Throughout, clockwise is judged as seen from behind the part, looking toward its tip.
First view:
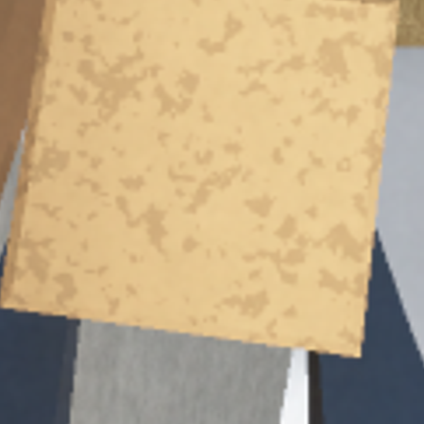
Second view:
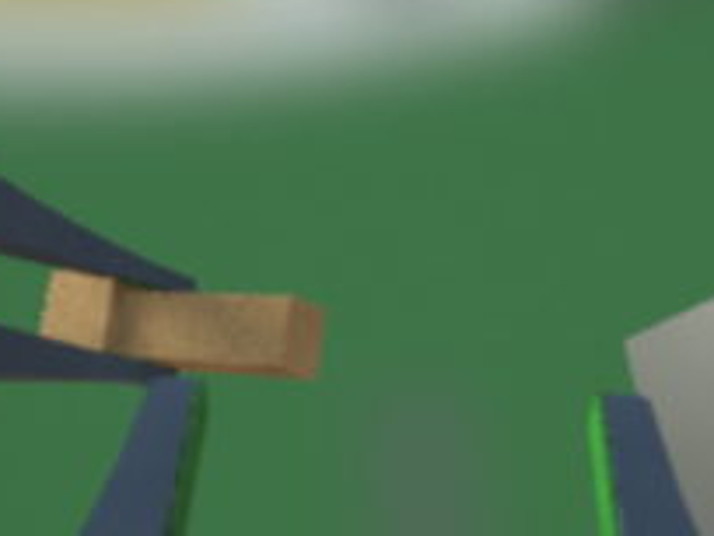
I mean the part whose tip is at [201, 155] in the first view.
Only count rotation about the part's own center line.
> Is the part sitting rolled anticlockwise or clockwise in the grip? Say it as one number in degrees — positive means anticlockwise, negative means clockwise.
-6
